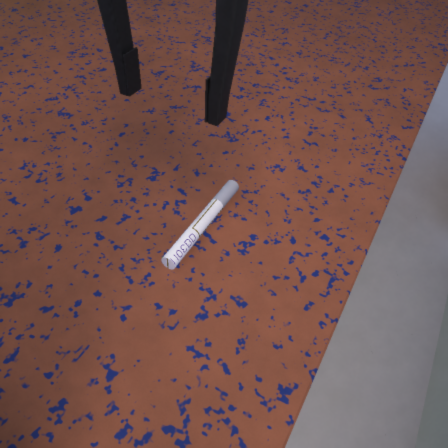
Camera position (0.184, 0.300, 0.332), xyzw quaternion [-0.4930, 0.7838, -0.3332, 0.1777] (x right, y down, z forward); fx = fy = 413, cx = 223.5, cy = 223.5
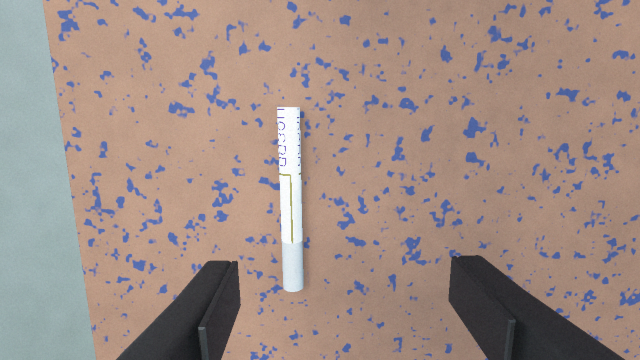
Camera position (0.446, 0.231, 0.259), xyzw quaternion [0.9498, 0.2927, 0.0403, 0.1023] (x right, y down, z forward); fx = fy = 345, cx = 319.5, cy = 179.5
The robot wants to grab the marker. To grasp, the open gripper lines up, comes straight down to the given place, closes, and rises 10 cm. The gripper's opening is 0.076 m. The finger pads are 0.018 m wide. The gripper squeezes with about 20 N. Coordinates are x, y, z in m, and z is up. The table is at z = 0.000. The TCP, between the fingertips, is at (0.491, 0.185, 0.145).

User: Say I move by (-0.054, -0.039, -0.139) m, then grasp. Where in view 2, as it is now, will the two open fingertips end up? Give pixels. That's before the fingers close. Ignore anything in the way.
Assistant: (189, 191) and (290, 189)

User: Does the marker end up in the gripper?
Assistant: No

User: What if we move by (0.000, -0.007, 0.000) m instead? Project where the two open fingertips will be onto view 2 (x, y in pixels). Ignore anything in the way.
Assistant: (229, 297) and (437, 292)

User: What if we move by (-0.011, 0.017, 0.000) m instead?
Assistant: (238, 230) and (456, 225)
